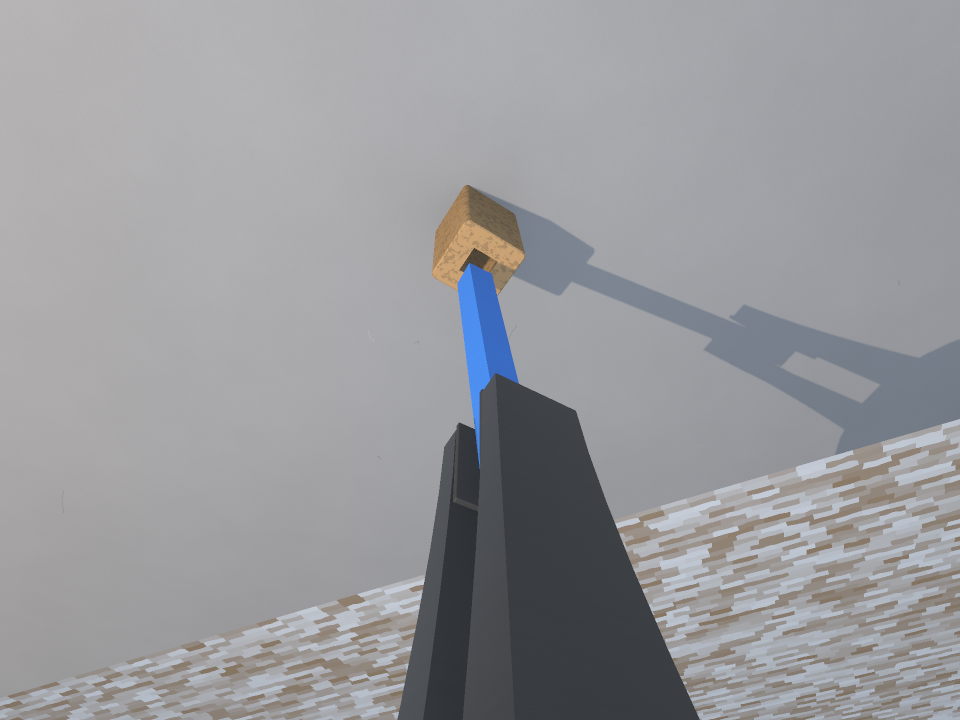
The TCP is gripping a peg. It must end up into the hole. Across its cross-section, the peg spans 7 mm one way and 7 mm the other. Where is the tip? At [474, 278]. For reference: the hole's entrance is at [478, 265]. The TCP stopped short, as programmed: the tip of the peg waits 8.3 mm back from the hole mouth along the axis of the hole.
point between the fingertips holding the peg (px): [508, 424]
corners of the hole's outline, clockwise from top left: [474, 247], [497, 261], [482, 283], [459, 269]
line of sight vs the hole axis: 24 deg
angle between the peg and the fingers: 5 deg
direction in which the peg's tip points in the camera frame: [-0.09, -0.54, 0.84]
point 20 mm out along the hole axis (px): [480, 297]
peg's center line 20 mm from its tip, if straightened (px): [476, 313]
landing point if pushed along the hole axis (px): [473, 266]
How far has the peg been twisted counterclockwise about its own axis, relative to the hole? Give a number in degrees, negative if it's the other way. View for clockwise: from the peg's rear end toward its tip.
3
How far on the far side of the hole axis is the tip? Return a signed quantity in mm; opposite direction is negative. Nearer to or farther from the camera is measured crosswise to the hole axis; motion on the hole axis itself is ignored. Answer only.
0.1
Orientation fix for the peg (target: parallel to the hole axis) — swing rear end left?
yes
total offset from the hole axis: 1.4 mm
